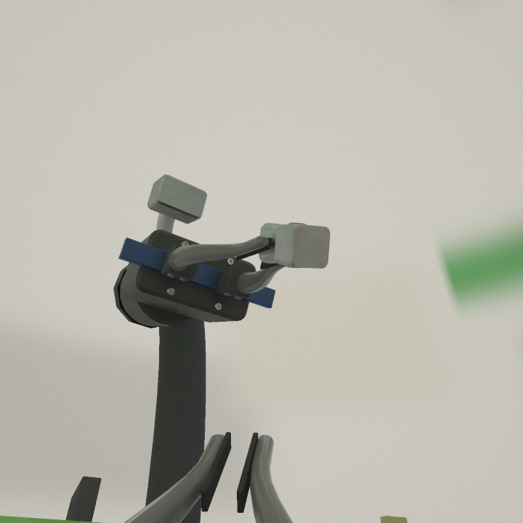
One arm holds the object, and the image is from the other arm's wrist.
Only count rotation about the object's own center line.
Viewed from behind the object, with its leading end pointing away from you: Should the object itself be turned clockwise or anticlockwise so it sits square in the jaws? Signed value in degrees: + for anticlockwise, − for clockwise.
17
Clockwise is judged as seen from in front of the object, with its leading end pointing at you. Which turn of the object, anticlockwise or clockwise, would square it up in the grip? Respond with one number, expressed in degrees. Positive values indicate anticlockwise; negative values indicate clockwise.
-17
